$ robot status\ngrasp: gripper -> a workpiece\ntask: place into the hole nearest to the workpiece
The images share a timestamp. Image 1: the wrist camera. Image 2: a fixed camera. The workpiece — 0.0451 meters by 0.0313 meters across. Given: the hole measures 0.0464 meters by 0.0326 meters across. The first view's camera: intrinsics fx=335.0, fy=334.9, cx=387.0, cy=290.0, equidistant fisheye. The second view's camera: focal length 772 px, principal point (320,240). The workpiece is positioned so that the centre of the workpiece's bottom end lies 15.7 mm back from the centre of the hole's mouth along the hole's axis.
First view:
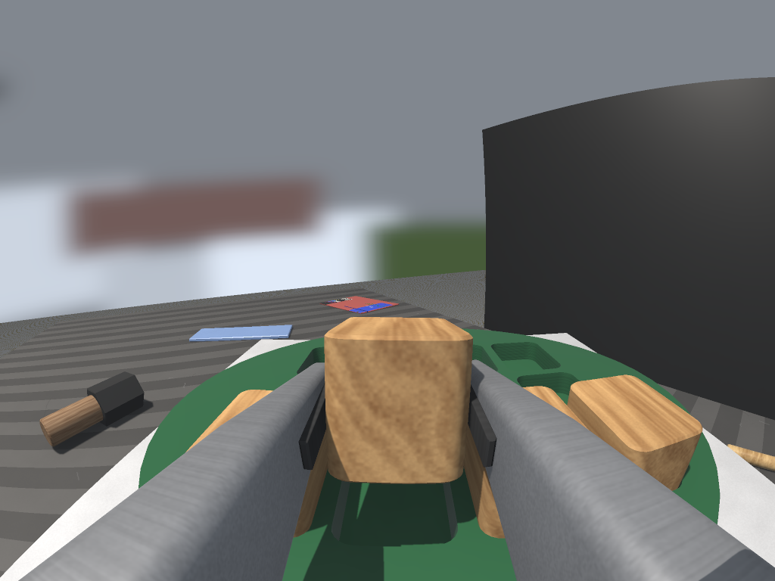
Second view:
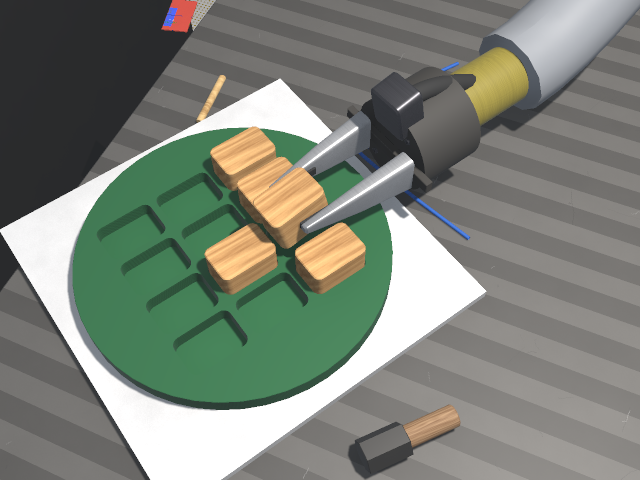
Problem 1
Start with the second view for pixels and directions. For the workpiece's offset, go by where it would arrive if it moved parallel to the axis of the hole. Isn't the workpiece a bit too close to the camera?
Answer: Yes
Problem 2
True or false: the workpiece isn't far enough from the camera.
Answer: True
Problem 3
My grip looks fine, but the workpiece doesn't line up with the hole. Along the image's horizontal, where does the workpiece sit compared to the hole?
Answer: To the left of it.
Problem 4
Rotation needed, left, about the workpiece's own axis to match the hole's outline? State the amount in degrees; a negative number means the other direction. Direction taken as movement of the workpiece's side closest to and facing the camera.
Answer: 0.7
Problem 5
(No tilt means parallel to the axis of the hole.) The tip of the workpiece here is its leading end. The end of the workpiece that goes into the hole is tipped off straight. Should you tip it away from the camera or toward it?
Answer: toward
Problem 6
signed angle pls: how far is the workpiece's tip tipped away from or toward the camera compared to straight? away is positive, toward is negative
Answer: +3.5°
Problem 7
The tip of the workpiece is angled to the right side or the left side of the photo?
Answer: It is angled to the right side.
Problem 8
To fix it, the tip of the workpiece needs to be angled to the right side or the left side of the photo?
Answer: It needs to be angled to the left side.
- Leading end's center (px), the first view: (395,442)
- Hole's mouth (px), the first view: (395,486)
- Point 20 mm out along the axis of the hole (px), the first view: (394,433)
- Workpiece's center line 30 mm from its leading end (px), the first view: (397,337)
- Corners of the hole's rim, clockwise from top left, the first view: (350,442), (442,441), (460,543), (327,543)
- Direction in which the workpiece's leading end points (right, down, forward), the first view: [-0.02, 1.00, 0.00]
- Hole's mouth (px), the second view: (300,229)
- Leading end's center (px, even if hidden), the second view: (297,219)
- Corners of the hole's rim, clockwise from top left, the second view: (262,230), (312,200), (337,229), (287,260)
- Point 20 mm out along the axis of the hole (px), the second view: (299,215)
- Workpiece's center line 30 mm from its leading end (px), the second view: (288,198)
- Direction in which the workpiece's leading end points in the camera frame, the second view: [0.18, 0.46, 0.87]
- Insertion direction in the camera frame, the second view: [0.02, 0.53, 0.85]
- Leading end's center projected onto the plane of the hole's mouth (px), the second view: (298,231)
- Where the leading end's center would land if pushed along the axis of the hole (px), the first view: (396,482)
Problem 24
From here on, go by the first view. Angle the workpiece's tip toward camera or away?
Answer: away
